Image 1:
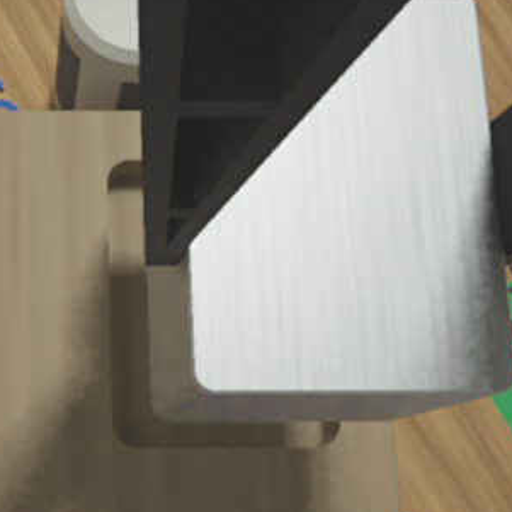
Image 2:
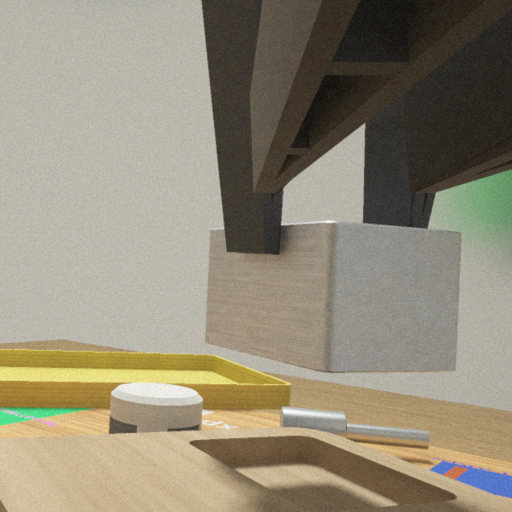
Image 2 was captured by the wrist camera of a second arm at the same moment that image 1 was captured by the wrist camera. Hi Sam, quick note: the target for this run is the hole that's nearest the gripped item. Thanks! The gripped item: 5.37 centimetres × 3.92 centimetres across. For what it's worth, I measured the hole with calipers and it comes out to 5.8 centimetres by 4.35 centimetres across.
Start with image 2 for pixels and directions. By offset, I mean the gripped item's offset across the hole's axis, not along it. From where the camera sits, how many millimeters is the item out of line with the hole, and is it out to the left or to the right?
0.7 mm, to the right
